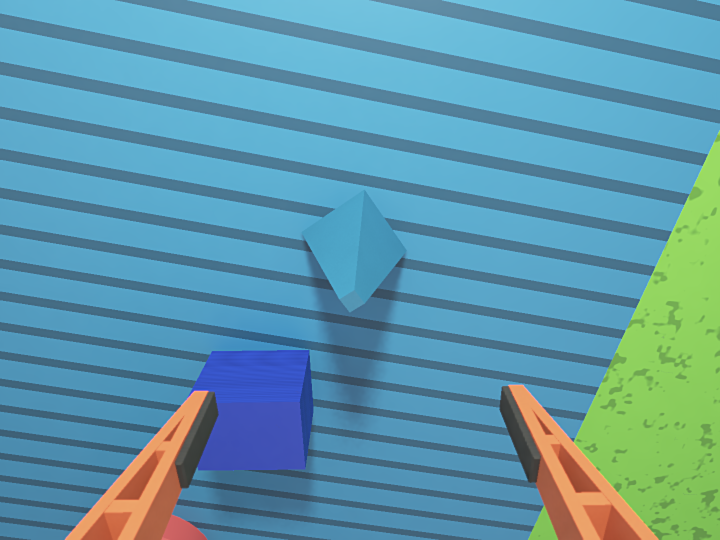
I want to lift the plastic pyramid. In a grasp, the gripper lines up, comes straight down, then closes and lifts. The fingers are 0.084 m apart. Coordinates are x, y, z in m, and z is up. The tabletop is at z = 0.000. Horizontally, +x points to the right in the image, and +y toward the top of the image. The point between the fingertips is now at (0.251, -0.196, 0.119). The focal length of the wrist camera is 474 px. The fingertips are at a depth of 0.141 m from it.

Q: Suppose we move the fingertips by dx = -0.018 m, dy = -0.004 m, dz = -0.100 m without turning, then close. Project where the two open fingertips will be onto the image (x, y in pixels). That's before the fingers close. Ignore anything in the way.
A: (239, 278) and (408, 275)

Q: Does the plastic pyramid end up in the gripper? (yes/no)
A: no
